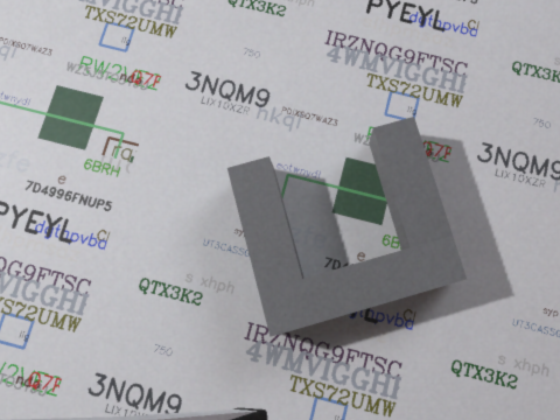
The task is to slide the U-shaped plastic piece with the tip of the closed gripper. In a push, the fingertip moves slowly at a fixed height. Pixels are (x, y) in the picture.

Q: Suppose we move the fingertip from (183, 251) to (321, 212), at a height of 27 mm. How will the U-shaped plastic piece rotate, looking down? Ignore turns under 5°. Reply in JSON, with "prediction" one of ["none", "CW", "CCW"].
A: {"prediction": "CW"}
